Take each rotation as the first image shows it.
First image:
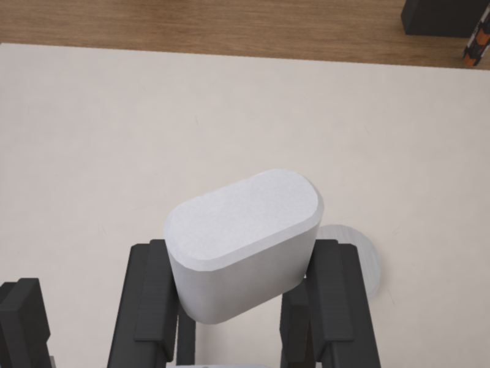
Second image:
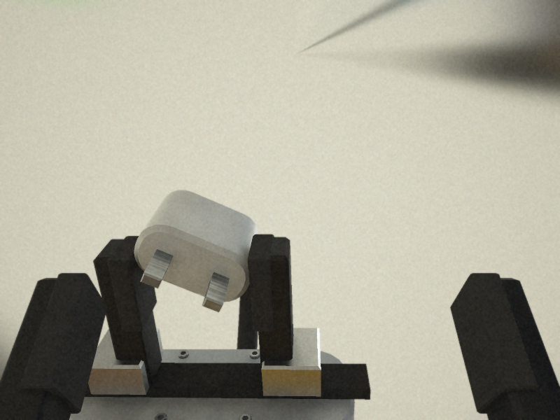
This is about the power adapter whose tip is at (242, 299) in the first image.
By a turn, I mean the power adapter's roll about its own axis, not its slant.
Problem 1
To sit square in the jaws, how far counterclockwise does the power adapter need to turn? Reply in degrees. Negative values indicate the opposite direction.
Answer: -27

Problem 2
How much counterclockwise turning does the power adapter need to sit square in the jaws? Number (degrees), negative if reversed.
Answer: -27
